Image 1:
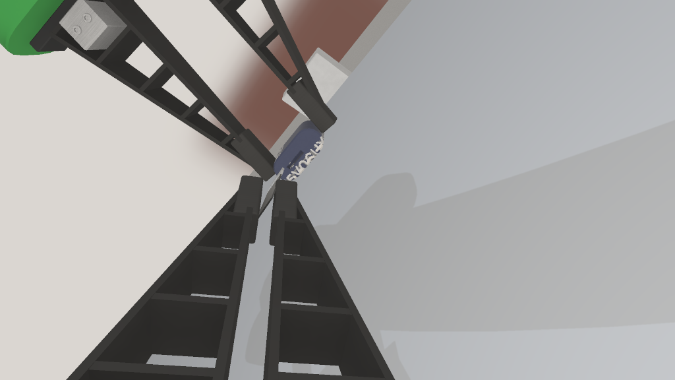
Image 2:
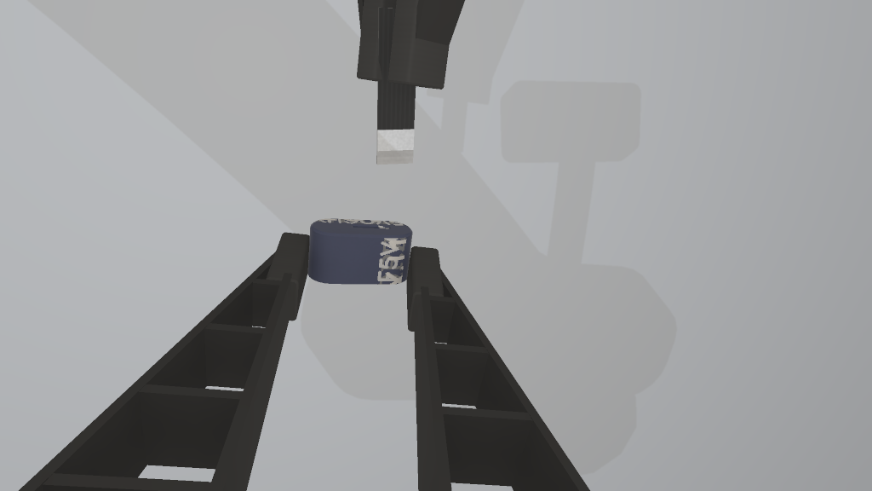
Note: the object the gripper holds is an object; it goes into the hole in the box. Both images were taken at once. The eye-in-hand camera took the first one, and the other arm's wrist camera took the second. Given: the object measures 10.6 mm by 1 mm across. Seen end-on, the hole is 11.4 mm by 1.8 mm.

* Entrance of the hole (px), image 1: (295, 160)
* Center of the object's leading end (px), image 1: (277, 177)
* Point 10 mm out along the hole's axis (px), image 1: (293, 167)
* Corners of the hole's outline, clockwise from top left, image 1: (300, 150), (303, 152), (289, 169), (286, 167)
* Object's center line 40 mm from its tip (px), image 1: (264, 207)
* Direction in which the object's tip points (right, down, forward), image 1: [-0.01, -0.31, 0.95]
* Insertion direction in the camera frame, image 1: [0.00, -0.40, 0.92]
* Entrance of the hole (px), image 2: (371, 226)
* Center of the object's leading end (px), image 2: (394, 163)
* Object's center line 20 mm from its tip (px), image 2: (396, 93)
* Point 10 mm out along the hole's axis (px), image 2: (374, 195)
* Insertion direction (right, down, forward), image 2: [-0.13, 0.92, 0.36]
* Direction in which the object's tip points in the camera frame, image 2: [-0.05, 0.90, 0.43]
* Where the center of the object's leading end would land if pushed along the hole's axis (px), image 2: (387, 232)
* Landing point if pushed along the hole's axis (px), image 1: (282, 161)
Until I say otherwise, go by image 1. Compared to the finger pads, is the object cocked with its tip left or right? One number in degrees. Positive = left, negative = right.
-5
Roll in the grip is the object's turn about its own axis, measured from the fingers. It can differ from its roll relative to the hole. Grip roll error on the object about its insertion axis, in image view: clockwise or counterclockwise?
clockwise
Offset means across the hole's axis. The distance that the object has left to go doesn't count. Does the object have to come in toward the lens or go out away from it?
in
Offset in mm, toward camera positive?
-2 mm
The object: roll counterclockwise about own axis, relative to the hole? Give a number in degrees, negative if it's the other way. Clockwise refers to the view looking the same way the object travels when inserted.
4
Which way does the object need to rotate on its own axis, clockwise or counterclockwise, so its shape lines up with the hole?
Clockwise
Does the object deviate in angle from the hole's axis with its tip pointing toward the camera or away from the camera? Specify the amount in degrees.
Away, 6°
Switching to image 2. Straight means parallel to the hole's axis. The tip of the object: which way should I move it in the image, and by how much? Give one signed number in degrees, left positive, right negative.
4°
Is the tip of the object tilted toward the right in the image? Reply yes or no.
yes
